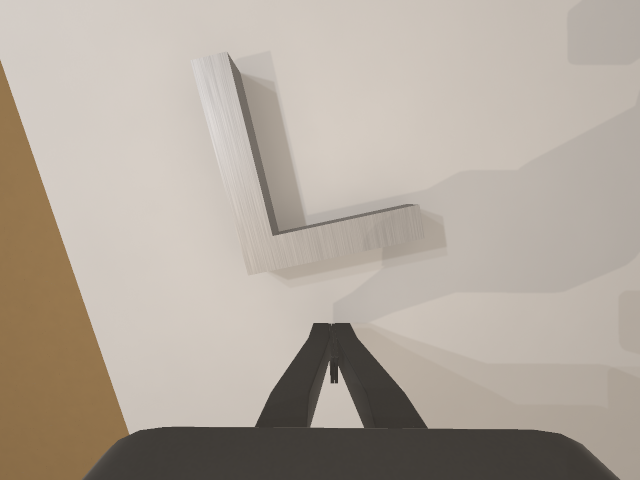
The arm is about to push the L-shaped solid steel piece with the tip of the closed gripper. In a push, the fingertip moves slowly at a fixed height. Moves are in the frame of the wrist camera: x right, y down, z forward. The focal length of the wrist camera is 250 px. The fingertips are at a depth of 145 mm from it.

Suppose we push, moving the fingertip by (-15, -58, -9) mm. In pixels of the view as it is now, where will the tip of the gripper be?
(304, 233)

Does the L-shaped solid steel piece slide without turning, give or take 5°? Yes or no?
Yes
